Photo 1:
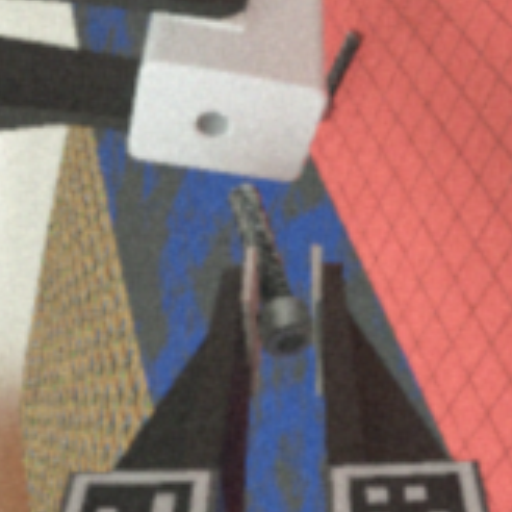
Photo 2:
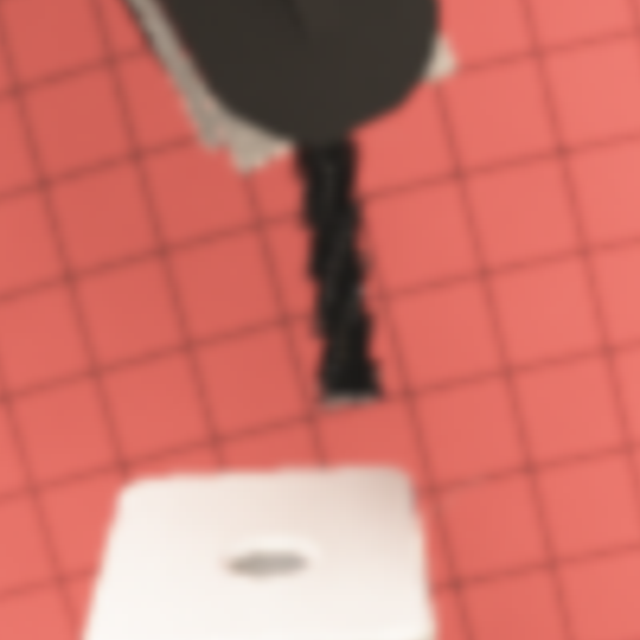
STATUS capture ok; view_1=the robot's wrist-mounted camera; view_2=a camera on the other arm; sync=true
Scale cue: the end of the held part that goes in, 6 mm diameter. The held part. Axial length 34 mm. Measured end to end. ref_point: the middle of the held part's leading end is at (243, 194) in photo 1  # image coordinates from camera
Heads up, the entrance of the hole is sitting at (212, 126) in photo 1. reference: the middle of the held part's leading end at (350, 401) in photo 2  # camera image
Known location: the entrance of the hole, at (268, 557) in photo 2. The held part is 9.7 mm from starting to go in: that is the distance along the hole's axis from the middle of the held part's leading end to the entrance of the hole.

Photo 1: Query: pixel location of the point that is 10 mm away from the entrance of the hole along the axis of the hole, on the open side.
(209, 164)

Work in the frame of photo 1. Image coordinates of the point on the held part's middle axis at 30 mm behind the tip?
(284, 322)

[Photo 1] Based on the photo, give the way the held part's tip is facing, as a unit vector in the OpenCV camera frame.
[-0.30, -0.82, 0.49]

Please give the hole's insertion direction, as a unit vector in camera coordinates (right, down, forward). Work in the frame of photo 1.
[-0.05, -0.85, 0.52]

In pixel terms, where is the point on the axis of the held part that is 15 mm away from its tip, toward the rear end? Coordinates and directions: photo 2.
(331, 211)

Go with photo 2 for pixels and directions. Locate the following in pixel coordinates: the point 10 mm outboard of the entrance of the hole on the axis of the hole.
(260, 434)

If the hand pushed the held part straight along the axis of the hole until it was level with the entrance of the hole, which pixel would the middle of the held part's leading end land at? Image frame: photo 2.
(355, 515)

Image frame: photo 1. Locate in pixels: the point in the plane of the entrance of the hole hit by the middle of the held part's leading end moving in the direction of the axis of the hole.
(245, 158)

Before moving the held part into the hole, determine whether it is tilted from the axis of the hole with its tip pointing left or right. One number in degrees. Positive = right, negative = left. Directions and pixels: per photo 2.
3

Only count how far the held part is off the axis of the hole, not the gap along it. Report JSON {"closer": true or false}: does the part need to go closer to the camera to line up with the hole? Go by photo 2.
{"closer": true}

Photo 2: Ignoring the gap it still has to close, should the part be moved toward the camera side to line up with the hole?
Yes

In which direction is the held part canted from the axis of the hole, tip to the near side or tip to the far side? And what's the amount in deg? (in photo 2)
near side, 14 degrees

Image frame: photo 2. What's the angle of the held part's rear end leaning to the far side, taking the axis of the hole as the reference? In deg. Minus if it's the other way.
14

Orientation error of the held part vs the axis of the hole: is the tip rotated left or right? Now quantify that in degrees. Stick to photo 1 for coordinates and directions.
left, 15 degrees

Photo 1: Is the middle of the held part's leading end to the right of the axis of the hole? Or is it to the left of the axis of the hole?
right

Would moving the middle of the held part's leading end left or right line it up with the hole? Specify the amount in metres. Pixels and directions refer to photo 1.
left, 0.0066 m
